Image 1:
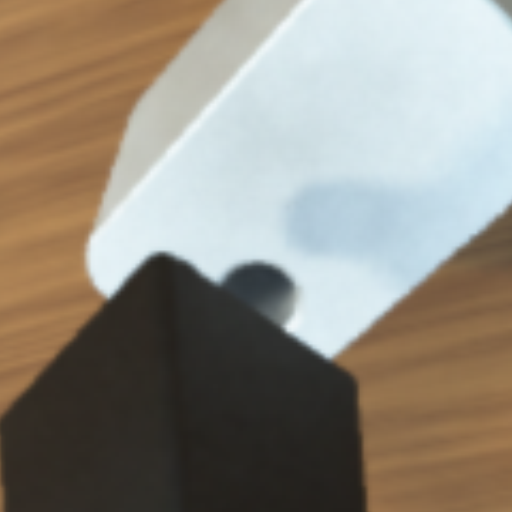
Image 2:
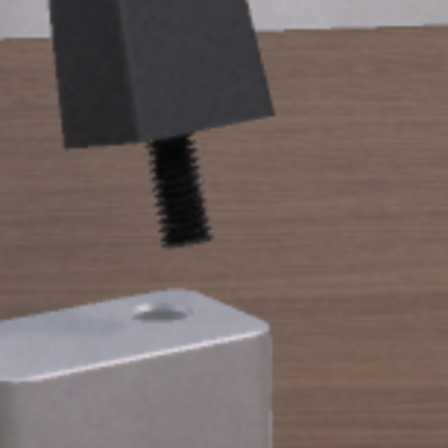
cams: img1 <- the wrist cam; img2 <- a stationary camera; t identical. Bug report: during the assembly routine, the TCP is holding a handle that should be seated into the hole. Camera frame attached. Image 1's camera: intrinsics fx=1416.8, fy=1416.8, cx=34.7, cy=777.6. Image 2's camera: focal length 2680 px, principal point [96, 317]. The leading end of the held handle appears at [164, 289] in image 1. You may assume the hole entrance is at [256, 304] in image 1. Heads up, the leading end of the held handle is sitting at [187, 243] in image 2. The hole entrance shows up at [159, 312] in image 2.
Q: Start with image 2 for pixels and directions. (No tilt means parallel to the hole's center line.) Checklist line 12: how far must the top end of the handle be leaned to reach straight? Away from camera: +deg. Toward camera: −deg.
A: -10°
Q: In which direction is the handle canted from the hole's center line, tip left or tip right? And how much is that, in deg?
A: right, 8°
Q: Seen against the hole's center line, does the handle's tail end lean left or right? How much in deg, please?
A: left, 8°
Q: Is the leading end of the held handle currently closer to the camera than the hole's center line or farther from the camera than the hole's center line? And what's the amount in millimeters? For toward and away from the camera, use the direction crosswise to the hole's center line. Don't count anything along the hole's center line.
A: closer, 14.1 mm
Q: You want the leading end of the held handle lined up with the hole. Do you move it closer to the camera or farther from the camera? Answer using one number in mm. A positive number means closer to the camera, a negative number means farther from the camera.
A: -14.1
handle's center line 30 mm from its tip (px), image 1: [178, 467]
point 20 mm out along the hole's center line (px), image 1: [240, 392]
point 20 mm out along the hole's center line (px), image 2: [156, 209]
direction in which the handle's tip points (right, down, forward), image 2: [0.17, 0.98, 0.11]
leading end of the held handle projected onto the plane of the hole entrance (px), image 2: [190, 333]
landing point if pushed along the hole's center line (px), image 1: [183, 218]
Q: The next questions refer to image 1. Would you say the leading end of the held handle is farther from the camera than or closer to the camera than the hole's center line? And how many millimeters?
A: closer, 9.7 mm
